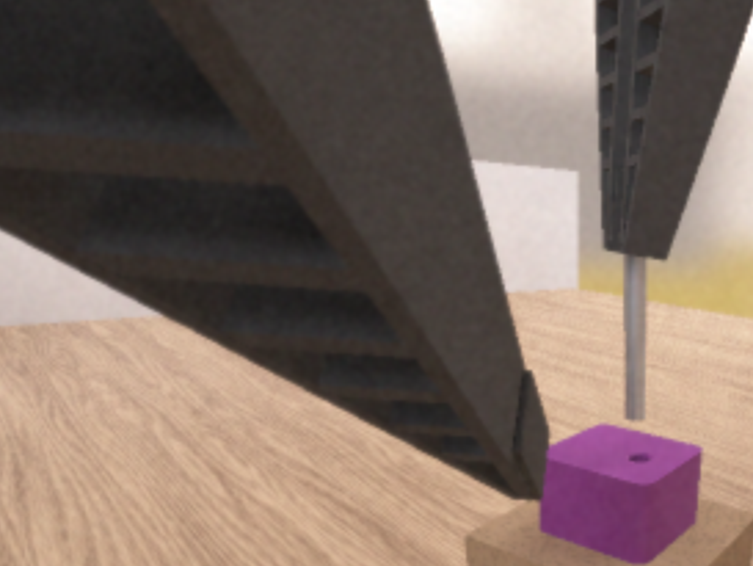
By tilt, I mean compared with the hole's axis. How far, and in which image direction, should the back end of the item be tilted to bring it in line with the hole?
2° to the right
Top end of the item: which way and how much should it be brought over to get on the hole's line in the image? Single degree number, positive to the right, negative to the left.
2°
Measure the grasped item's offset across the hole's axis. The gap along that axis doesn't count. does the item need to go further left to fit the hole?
no
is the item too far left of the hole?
yes
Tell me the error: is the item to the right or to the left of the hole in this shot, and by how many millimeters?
To the left, 2.1 millimeters
